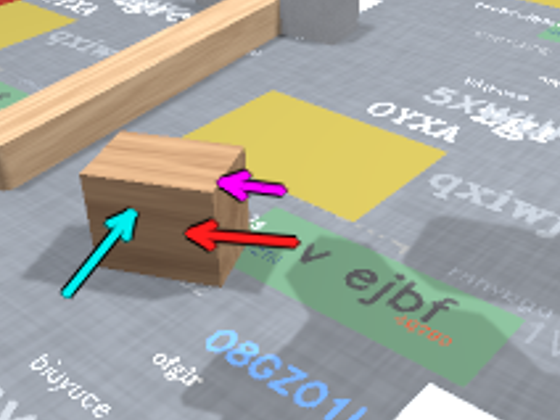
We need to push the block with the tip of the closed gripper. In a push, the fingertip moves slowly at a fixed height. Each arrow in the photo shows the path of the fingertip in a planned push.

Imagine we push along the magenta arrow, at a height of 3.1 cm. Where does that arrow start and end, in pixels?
From (281, 190) to (223, 182)

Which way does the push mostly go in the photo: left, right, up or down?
left

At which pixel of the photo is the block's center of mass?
(169, 207)

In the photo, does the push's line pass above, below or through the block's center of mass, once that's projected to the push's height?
Through it

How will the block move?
It slides along with almost no turn.
